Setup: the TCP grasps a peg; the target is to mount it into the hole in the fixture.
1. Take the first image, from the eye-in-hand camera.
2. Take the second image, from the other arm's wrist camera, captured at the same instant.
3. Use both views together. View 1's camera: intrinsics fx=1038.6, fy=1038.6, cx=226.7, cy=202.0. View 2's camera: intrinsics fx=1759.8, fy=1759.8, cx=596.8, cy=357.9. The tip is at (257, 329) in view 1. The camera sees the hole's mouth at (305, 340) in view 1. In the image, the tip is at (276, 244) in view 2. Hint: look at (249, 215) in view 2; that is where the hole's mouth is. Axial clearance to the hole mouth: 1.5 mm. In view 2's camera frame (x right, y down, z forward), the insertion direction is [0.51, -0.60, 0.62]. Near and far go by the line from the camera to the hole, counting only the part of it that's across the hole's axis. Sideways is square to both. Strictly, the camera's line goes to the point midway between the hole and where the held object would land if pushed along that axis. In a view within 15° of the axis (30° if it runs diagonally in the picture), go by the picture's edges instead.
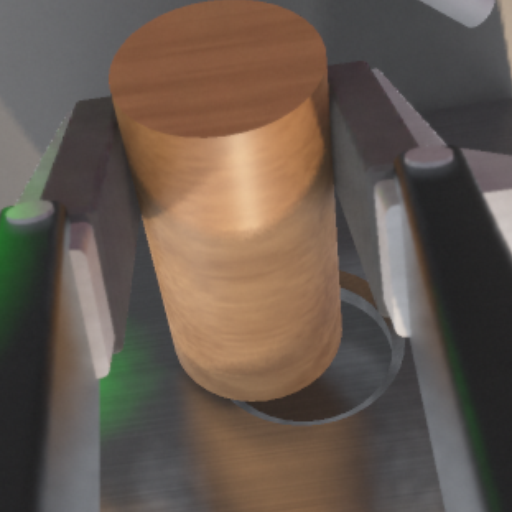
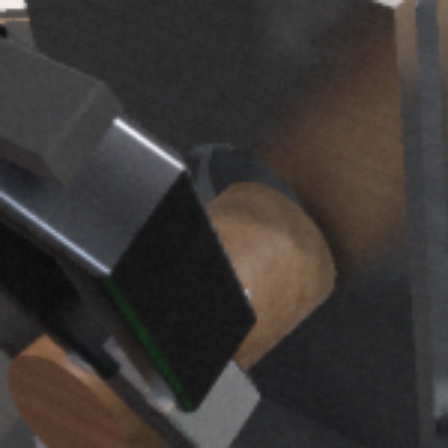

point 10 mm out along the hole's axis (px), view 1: (300, 301)
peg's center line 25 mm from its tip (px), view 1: (241, 225)
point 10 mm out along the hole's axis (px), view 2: (215, 245)
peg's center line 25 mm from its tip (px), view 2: (187, 320)
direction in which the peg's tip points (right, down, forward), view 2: [0.52, -0.58, 0.63]
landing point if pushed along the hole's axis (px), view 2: (281, 239)
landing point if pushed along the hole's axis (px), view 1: (258, 335)
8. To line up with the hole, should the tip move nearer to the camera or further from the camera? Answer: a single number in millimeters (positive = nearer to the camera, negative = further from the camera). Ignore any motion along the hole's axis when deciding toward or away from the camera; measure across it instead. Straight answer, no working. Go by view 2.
-2.7
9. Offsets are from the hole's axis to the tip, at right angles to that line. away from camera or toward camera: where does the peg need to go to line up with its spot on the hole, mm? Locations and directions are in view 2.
away from camera, 2.7 mm
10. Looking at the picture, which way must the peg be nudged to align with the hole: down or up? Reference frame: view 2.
Up
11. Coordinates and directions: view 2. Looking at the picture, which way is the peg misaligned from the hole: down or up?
Down
